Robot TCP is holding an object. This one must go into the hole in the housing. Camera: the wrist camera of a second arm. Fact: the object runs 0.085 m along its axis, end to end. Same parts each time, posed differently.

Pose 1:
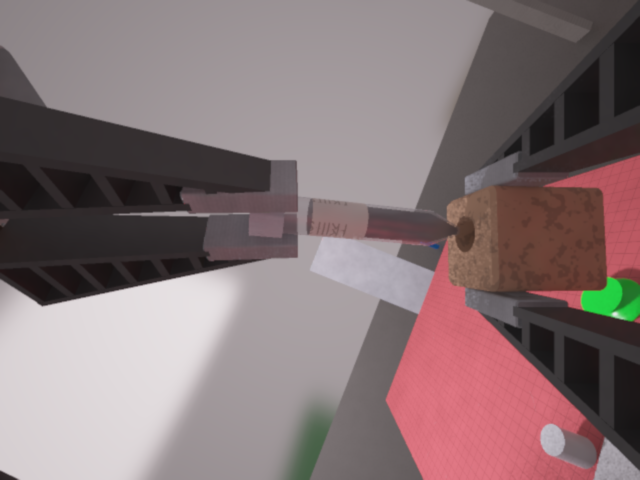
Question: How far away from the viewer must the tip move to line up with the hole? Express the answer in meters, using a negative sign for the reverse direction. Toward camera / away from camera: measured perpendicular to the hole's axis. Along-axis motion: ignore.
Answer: -0.001
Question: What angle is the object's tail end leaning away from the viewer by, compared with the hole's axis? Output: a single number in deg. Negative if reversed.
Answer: -6
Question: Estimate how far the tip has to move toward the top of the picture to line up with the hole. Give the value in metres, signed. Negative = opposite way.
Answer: -0.001
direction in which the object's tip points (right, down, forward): [0.98, 0.08, 0.18]

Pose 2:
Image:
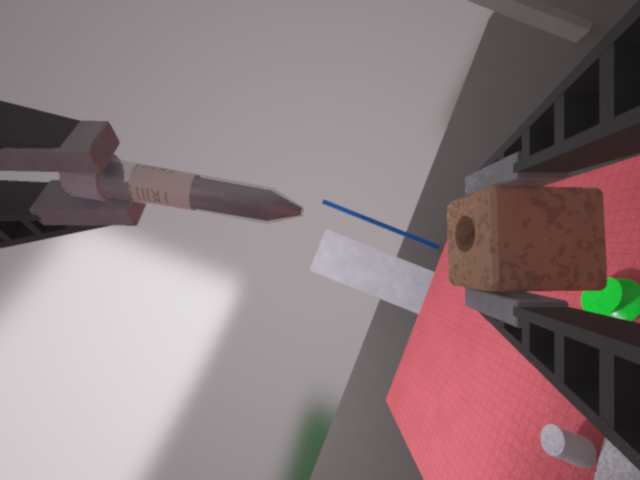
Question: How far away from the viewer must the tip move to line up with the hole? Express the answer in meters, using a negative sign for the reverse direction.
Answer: 0.000
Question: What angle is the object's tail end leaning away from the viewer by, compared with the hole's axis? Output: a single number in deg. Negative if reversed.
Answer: -2
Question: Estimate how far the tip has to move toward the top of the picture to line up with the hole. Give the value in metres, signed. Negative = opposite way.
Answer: -0.009
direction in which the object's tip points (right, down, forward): [0.98, 0.16, 0.11]

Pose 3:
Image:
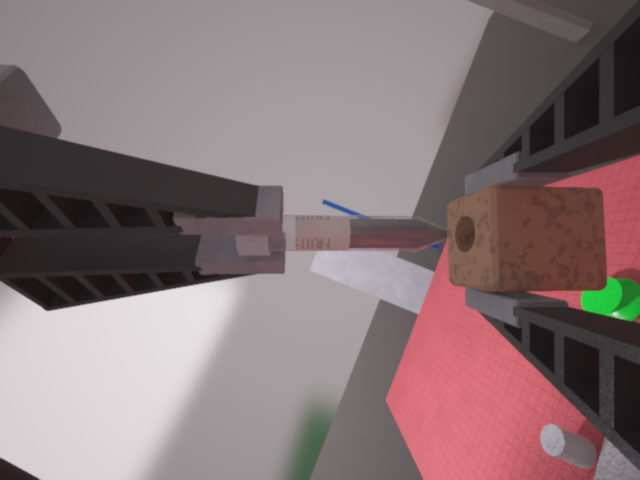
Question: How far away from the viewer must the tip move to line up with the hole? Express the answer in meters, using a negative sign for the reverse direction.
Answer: 0.000
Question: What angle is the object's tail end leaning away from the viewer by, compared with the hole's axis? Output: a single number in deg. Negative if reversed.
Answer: 0
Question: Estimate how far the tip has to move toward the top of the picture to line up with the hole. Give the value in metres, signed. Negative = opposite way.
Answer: 0.000
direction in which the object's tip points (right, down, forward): [1.00, 0.00, 0.07]

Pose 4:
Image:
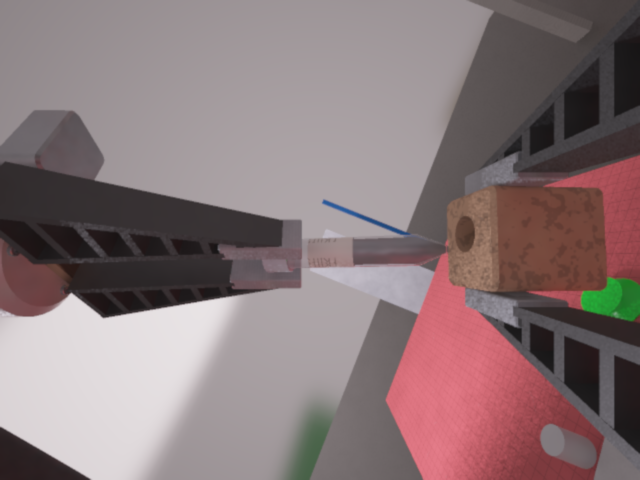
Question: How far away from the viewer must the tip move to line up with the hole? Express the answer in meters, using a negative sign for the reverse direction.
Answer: -0.009
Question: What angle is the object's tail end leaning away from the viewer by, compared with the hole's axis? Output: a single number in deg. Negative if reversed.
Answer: 15
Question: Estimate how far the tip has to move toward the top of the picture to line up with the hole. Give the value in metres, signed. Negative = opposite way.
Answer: 0.007
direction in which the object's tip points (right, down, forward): [0.98, -0.03, -0.20]

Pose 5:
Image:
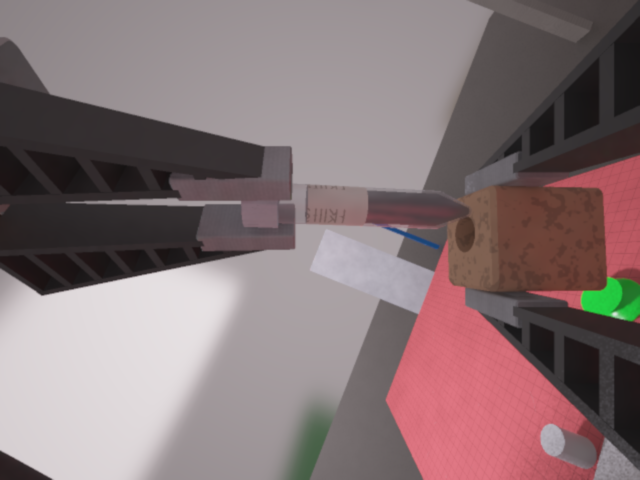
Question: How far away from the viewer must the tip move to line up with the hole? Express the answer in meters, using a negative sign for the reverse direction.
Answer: 0.009
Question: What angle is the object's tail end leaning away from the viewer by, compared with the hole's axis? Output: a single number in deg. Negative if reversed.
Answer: -2
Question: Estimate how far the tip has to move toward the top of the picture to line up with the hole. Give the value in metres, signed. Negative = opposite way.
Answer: -0.009
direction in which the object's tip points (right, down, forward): [0.99, 0.03, 0.11]
